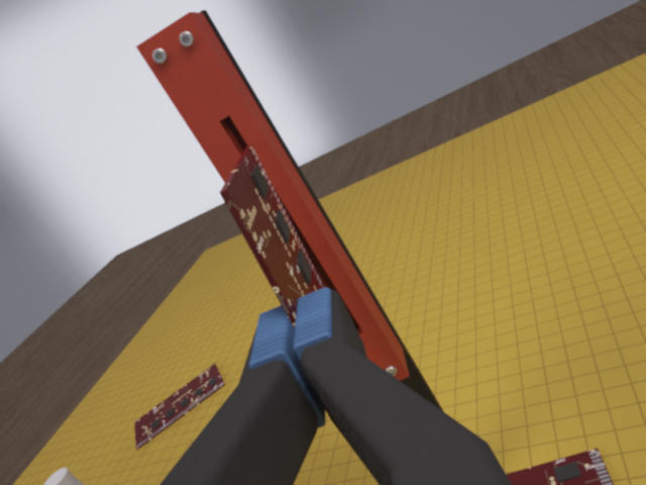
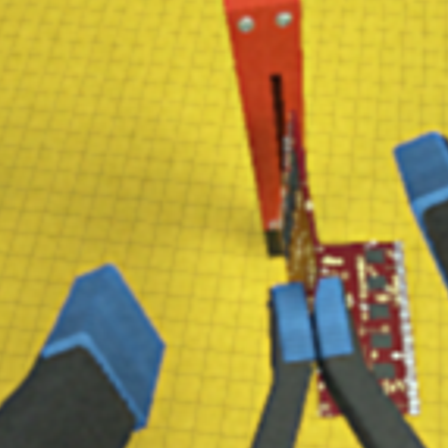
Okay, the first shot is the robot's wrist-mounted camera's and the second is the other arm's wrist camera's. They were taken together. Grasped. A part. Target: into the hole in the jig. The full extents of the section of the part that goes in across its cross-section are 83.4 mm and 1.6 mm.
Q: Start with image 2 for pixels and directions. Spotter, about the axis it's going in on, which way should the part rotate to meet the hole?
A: Counterclockwise

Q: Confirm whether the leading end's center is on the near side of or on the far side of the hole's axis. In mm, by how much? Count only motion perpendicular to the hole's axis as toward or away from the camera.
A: Far side, 8.6 mm
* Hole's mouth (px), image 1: (297, 235)
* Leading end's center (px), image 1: (309, 264)
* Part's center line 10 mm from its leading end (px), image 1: (309, 277)
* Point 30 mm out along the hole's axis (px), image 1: (292, 275)
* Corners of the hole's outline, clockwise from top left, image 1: (219, 122), (229, 116), (363, 332), (354, 336)
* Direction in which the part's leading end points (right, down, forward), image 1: [0.00, -0.38, 0.93]
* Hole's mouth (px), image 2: (282, 147)
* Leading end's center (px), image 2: (286, 176)
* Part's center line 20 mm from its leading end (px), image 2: (295, 233)
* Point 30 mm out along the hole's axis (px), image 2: (296, 235)
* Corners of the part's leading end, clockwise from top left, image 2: (289, 112), (295, 112), (283, 223), (279, 223)
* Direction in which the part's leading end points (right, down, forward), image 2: [-0.15, -0.86, 0.49]
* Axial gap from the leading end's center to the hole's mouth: 5.9 mm
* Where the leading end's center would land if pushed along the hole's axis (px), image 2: (283, 160)
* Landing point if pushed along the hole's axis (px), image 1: (310, 256)

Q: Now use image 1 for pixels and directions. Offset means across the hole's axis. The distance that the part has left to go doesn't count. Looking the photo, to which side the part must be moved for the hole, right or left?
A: Left
